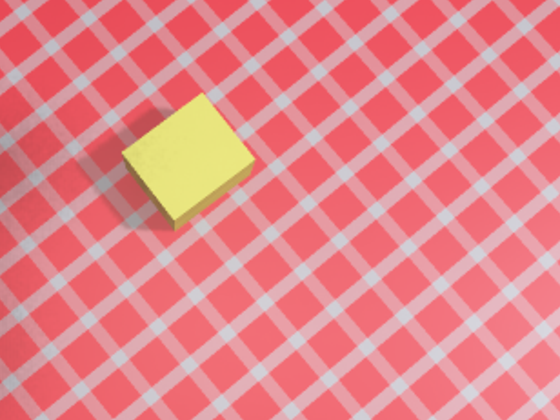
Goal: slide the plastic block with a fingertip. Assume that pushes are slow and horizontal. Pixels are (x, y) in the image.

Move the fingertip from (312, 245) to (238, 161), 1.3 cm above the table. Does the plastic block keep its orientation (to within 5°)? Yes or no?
No
